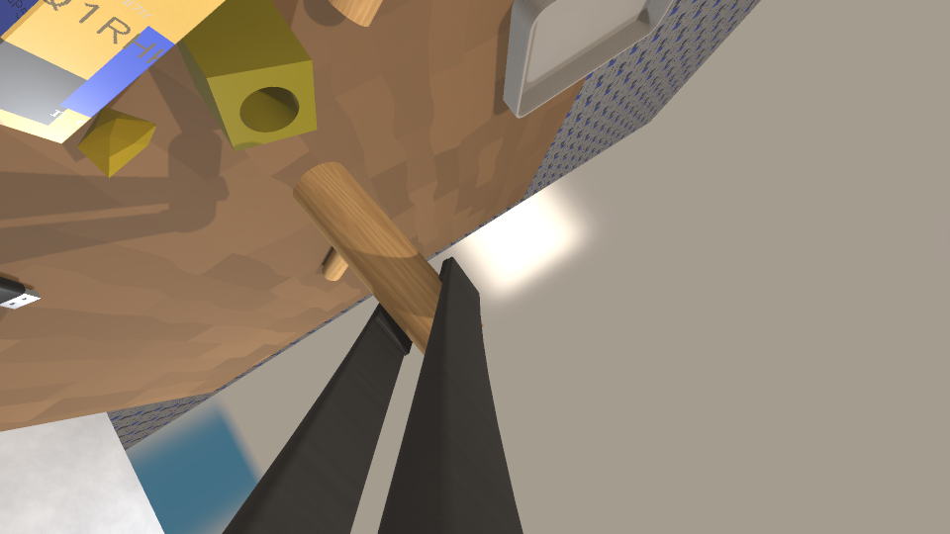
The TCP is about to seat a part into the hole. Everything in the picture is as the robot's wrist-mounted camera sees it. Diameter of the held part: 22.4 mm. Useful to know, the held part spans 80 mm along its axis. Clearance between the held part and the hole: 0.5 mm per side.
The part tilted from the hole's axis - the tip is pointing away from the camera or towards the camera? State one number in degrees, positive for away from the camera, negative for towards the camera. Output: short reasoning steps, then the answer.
If it were straight, the part would be seen about 59° from end-on
It's seen about 58° from end-on
Its tail end leans 59 - 58 = 1° towards the camera, so its tip points away from the camera
Final answer: +1
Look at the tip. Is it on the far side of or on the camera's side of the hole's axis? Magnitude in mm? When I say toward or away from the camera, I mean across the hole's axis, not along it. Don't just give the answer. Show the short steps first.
Tip at (320, 184), hole at (270, 110)
Gap along the axis ≈ 42.5 mm
Pushed straight in, it lands at (266, 100)
Its miss has a component of 11.3 px towards the camera
Scale that way ≈ 2.02 px/mm
Offset = 11.3 / 2.02 = 5.6 mm
Final answer: camera's side, 5.6 mm
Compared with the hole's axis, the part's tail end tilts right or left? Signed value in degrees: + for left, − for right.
-7
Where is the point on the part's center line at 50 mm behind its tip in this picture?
(404, 282)
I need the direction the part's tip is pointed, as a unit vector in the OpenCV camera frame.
[-0.66, -0.74, 0.13]
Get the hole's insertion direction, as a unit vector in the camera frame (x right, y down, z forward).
[-0.56, -0.82, 0.14]
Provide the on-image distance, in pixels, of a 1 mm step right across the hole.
2.5
